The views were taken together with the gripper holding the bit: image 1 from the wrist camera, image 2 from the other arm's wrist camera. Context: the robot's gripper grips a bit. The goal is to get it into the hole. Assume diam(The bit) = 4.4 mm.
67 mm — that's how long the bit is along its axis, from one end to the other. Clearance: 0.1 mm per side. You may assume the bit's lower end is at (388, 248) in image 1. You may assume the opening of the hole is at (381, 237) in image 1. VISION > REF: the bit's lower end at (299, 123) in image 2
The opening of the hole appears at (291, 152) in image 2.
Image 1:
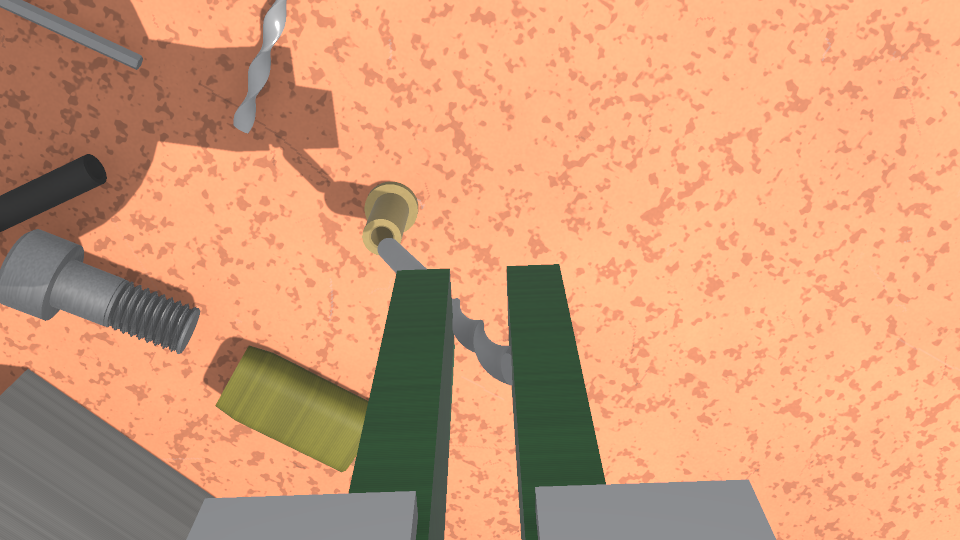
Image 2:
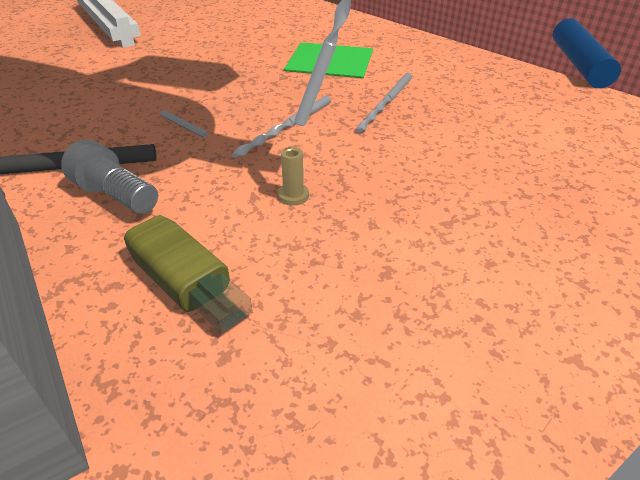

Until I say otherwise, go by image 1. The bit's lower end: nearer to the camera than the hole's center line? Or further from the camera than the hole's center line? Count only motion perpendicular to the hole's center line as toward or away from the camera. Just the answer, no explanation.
Nearer
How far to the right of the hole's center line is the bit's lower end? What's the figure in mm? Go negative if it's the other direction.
1.9
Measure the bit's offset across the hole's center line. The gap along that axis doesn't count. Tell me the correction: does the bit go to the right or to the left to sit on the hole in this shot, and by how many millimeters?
To the left, 1.9 millimeters
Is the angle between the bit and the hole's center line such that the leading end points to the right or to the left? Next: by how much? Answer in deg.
15 degrees left
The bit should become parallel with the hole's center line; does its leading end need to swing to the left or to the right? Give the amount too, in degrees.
15 degrees right
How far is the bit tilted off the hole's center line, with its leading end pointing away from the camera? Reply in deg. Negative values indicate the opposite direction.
14
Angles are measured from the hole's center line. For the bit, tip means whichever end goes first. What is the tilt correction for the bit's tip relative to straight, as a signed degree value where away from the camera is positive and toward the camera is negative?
-14°
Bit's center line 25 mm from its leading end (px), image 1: (420, 280)
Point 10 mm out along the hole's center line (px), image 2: (290, 128)
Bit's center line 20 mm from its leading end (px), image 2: (319, 71)
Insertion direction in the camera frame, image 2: [0.00, 0.74, 0.67]
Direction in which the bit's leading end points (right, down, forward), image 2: [-0.35, 0.73, 0.59]
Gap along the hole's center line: 11.4 mm
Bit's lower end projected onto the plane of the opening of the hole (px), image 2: (300, 150)
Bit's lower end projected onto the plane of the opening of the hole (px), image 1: (394, 228)
